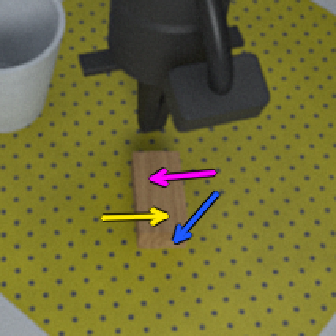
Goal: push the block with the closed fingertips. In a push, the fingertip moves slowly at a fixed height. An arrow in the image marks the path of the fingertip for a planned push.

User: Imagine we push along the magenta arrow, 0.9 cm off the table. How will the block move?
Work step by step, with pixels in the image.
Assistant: The push goes from (213, 172) to (152, 178).
In the image, it goes mostly left.
The center of mass is at (158, 199).
The push's line passes above the center of mass.
Pushing left, above the center of mass, turns it counterclockwise.
Answer: It slides, and turns counterclockwise by about 40° (seen from above).
